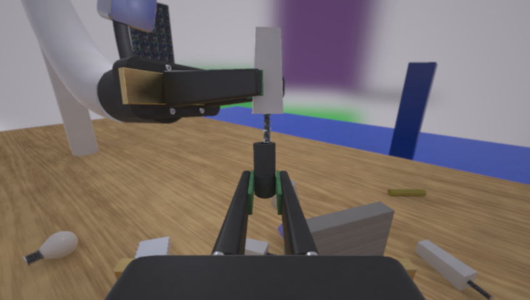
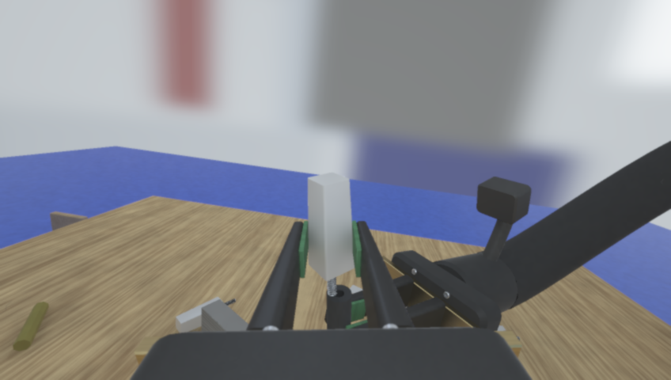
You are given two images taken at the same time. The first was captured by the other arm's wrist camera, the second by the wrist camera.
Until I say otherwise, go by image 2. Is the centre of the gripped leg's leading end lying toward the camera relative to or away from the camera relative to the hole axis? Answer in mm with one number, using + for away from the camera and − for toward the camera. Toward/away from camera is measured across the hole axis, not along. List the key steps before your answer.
Image 2: tip at (332, 293), hole at (339, 293)
Image 1: tip at (267, 142), hole at (264, 143)
Let g be the gap along the axis, d the offset away from image 2's camera, and s the offset to the right in image 2
s ≈ -4.4 mm
In image 2 it looks -0.1 mm out along the axis: 0.75 g + 0.66 d + 0.01 s = -0.1
In image 1 it looks 0.8 mm out along the axis: 0.99 g - 0.08 d - 0.13 s = 0.8
Solving: g = 0.2 mm, d = -0.3 mm
Final answer: -0.3

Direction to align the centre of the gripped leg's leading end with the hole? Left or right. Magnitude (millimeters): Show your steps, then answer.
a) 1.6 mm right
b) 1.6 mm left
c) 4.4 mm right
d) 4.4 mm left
Tip at (332, 293), hole at (339, 293)
Gap along the axis ≈ 0.2 mm
Pushed straight in, it lands at (332, 293)
Its miss has a component of 6.9 px left
Scale that way ≈ 1.57 px/mm
Offset = 6.9 / 1.57 = 4.4 mm
Final answer: c

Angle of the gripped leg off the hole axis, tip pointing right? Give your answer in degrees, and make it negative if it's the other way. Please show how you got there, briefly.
Tip at (332, 293)
50 mm back along its center line: (329, 223)
If it were straight, that would be at (331, 223)
The difference has a component of 2.0 px left
At about 1.75 px/mm, that's 2.0 / 1.75 = 1.1 mm
Its tail end leans asin(1.1 / 50) = 1° that way, so its tip points right
Final answer: 1

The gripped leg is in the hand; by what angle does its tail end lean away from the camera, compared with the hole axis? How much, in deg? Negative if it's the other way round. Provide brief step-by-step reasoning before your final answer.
If it were straight, the gripped leg would be seen about 49° from end-on
It's seen about 49° from end-on
Its tail end leans 49 - 49 = 0°
Final answer: 0

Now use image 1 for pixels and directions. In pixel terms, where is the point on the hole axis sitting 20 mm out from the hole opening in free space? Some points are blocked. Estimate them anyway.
(263, 115)

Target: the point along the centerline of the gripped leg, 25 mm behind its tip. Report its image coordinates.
(267, 108)

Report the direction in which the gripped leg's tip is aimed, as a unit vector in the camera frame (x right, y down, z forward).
[0.00, 0.99, 0.16]

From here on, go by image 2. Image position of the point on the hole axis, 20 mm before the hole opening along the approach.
(339, 267)

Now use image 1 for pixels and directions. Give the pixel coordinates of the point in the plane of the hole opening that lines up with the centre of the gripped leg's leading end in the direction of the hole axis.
(267, 142)
